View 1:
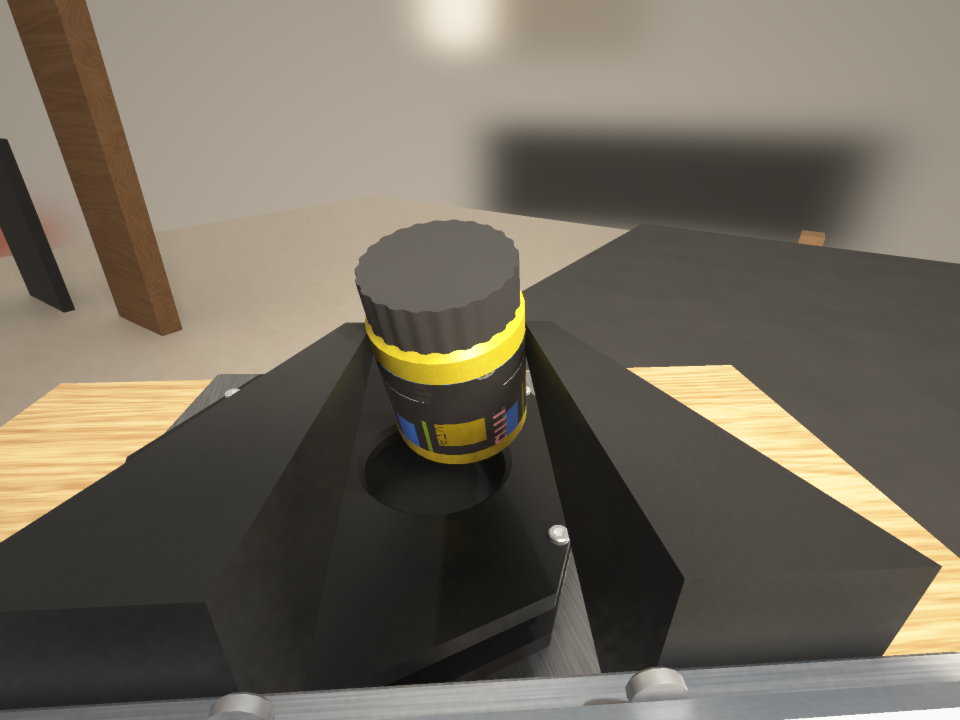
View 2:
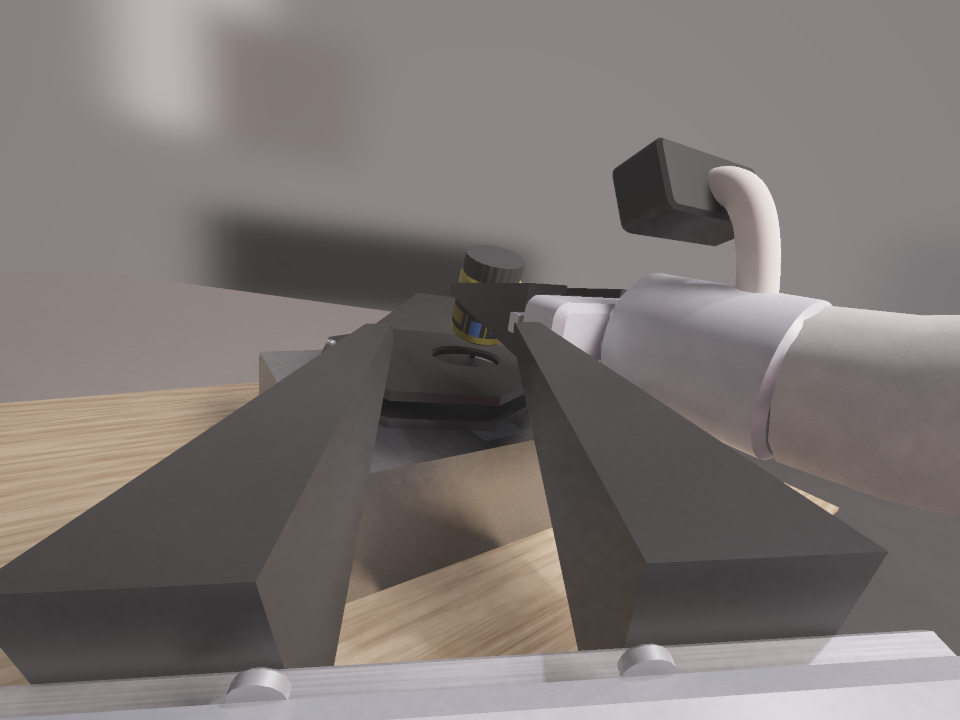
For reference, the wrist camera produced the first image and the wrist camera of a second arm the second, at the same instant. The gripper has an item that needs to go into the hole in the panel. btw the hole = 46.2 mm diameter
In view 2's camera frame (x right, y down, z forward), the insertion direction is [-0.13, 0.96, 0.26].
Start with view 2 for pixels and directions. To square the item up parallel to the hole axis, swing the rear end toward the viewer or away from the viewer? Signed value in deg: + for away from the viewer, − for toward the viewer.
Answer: 17
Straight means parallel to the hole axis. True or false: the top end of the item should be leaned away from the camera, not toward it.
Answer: True
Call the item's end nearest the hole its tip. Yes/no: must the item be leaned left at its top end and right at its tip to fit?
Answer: yes
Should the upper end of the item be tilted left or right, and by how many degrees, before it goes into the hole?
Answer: Left, 4 degrees
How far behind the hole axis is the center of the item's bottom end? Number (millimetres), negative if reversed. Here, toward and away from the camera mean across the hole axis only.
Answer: 6
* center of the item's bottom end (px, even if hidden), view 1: (462, 412)
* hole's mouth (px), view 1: (435, 458)
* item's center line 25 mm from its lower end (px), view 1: (452, 355)
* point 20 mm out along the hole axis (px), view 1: (434, 407)
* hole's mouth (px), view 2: (465, 355)
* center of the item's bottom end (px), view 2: (478, 331)
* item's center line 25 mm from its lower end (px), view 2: (486, 299)
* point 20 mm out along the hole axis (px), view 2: (469, 327)
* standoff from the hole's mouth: 17 mm
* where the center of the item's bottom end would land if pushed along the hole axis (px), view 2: (475, 354)
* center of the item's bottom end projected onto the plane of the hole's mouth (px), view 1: (462, 456)
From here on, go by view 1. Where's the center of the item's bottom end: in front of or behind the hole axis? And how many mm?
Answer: 1 mm behind
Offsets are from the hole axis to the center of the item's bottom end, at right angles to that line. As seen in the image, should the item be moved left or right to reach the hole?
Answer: Left
